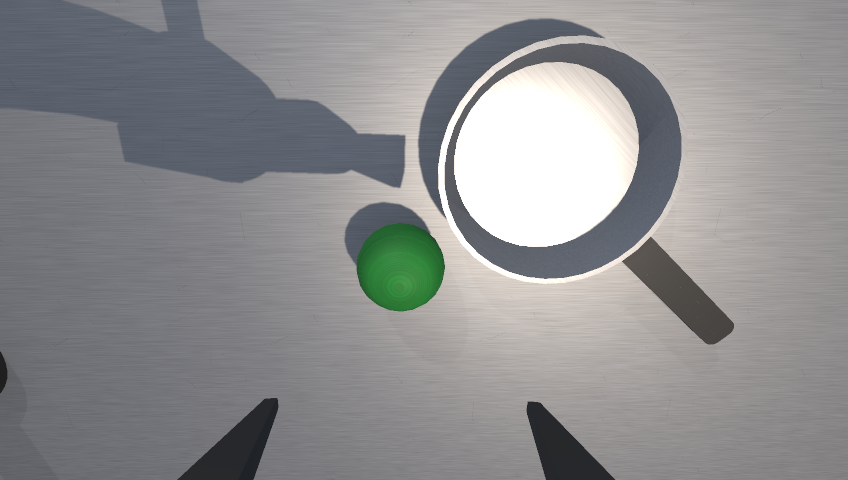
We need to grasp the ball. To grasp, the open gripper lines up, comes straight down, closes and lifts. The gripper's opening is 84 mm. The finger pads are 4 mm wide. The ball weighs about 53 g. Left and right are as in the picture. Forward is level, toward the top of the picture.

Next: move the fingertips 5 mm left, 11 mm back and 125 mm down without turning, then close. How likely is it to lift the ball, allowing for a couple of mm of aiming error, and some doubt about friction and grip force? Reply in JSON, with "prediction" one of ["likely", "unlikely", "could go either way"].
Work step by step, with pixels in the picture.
Open fingertips: [330, 270] and [467, 273]
Their height above the table: 34 mm
Way in: clear.
The fingers overlap it by 21 mm from their tips.
Width at the pads: 52 mm
Once gripped, the pads press on it about 10° from head-on.
Weight: about 53 g
Center of mass: [400, 266], 0 mm horizontally from the middle of where it's gripped
The pads can hold that.
Answer: {"prediction": "likely"}
